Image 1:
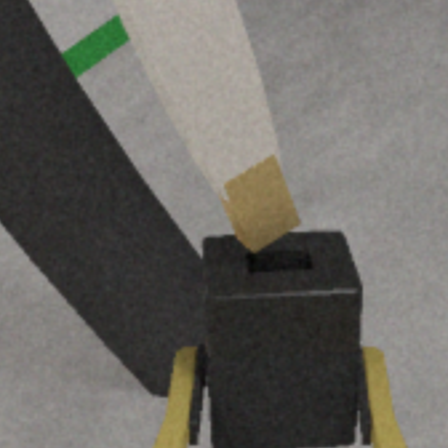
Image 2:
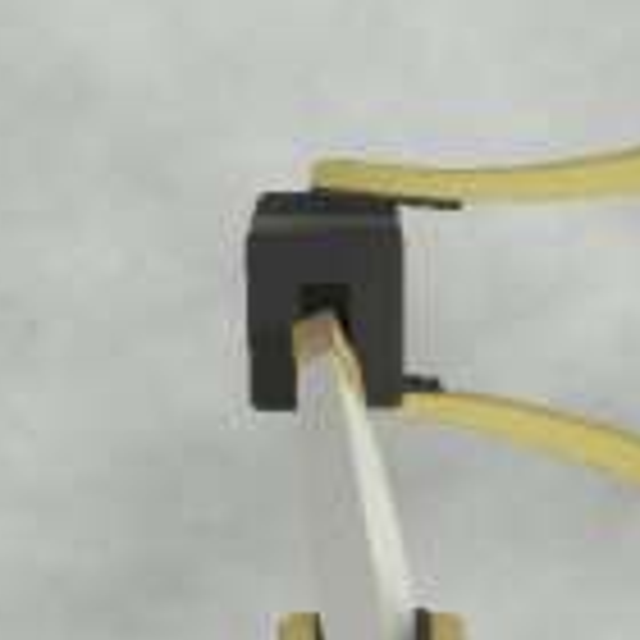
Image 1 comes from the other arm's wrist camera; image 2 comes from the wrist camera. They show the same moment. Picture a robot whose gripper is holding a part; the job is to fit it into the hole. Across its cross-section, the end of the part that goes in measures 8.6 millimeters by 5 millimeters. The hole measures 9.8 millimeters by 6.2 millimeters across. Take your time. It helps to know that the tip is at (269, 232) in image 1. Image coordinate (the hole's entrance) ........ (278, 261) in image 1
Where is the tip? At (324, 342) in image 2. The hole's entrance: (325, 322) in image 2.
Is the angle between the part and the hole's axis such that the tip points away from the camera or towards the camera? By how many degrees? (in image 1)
away, 8°

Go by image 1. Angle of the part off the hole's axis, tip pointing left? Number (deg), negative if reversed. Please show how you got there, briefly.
Tip at (269, 232)
30 mm back along its center line: (197, 56)
If it were straight, that would be at (268, 34)
The difference has a component of 70.3 px left
At about 7.52 px/mm, that's 70.3 / 7.52 = 9.3 mm
Its back end leans asin(9.3 / 30) = 18° that way, so its tip points right
So: -18

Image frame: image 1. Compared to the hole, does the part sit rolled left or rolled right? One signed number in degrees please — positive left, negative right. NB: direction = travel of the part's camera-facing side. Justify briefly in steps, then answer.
Across its tip, its midline runs from (247, 246) to (292, 218)
Matched to the hole, that would run from (244, 241) to (295, 223)
So it's rolled about 23° right
So: -23

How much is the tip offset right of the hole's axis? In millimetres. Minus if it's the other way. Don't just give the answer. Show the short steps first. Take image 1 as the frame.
Tip at (269, 232), hole at (278, 261)
Gap along the axis ≈ 4.8 mm
Pushed straight in, it lands at (270, 261)
Its miss has a component of 8.9 px left
Scale that way ≈ 6.6 px/mm
Offset = 8.9 / 6.6 = 1.3 mm
So: -1.3

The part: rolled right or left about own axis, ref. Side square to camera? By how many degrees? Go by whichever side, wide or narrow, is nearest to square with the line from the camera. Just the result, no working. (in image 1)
right, 17°
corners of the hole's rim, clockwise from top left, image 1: (245, 252), (308, 249), (313, 269), (248, 272)
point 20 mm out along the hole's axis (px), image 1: (278, 137)
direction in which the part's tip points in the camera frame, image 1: [0.31, 0.77, 0.56]
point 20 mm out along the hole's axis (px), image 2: (323, 365)
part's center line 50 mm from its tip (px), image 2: (371, 630)
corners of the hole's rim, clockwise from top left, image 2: (299, 283), (350, 282), (351, 360), (301, 360)
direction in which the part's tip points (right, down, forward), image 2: [-0.13, -0.58, 0.81]
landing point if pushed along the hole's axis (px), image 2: (324, 332)

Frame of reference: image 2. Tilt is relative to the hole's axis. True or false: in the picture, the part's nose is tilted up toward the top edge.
True
